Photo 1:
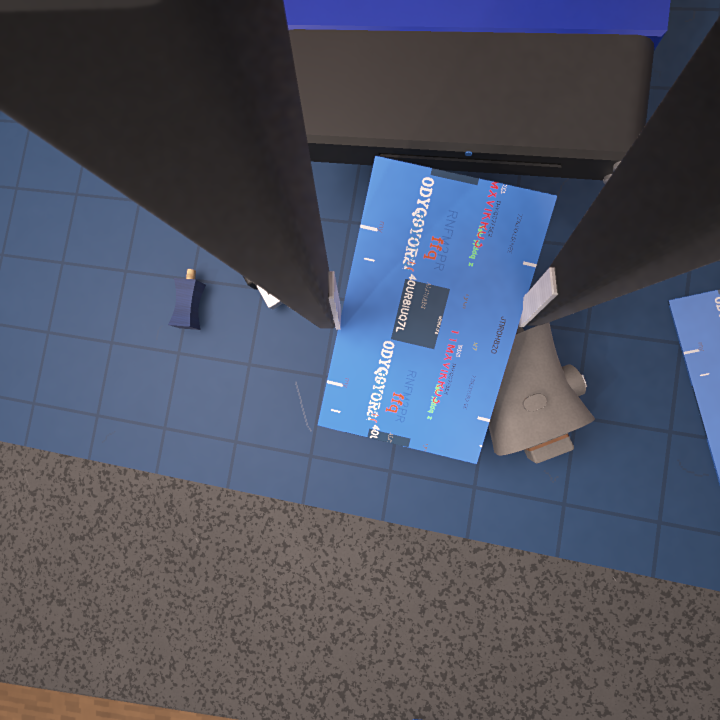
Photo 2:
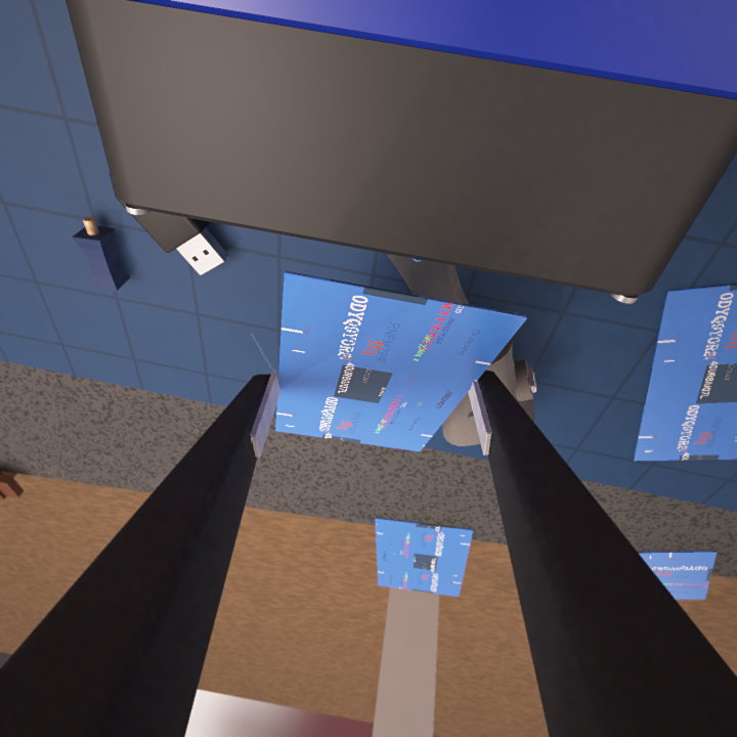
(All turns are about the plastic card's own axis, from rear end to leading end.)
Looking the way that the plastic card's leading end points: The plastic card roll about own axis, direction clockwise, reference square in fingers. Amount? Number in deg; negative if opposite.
-4
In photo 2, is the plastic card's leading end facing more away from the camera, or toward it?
toward
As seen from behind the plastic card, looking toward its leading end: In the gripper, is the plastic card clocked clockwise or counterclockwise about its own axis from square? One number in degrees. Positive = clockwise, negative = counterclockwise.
-4
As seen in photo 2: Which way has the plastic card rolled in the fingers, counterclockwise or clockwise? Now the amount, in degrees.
clockwise, 4°
